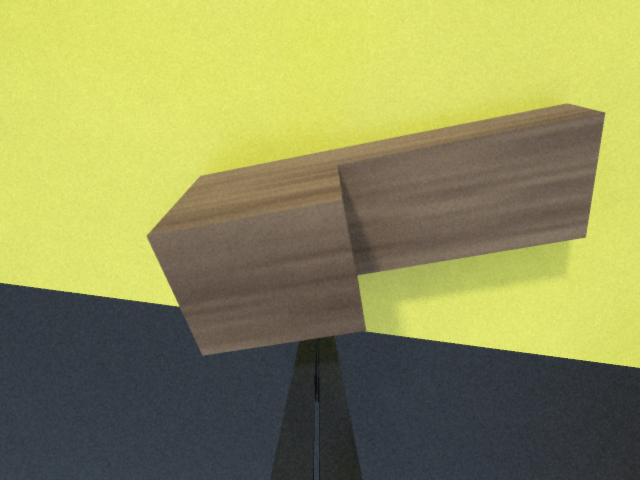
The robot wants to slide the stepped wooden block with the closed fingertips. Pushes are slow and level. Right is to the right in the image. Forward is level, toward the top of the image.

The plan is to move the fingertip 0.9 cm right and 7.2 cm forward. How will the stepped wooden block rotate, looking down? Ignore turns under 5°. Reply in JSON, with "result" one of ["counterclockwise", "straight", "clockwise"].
{"result": "clockwise"}

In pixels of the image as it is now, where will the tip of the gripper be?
[348, 145]

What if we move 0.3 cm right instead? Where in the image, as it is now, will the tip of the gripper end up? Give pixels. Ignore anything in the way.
[325, 337]

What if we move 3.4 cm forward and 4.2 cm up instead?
[316, 350]

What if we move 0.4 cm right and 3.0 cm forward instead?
[329, 270]

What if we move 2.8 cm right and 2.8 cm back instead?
[386, 388]
